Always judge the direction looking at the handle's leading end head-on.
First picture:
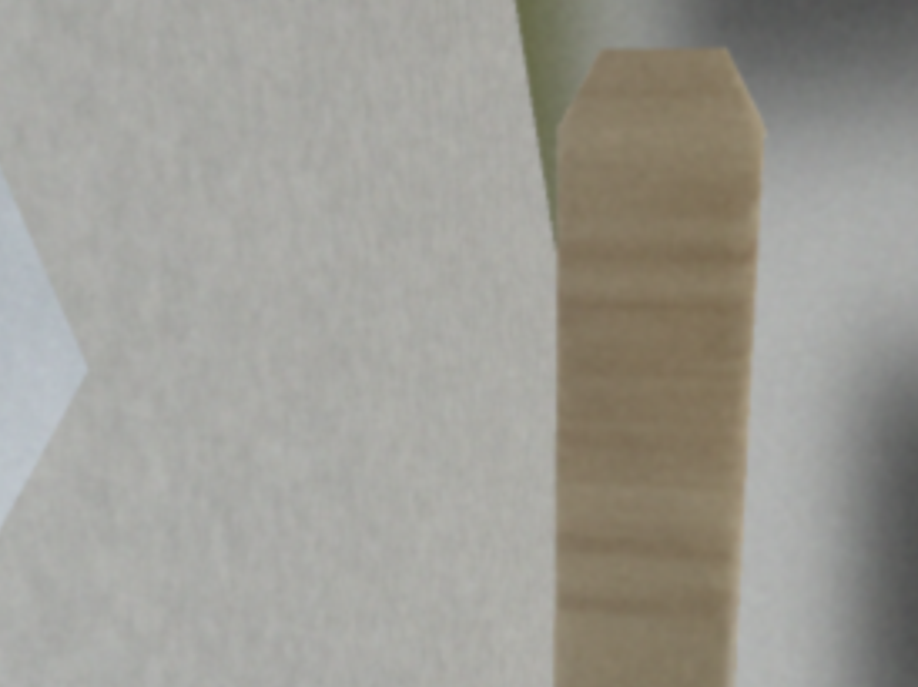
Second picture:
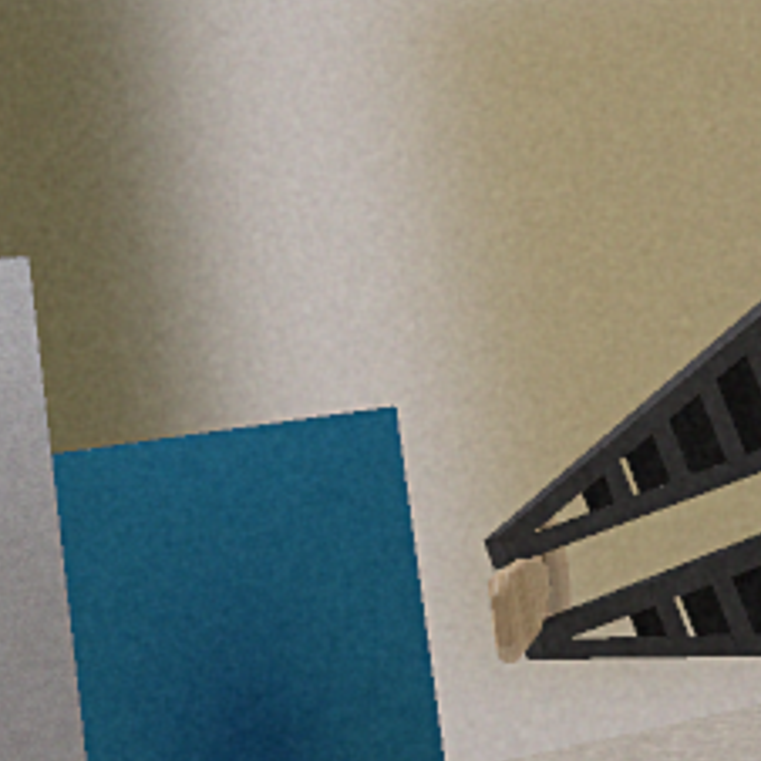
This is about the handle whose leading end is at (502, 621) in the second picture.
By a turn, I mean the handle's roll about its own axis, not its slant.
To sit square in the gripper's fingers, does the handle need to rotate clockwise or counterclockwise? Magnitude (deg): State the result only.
Counterclockwise, 13°
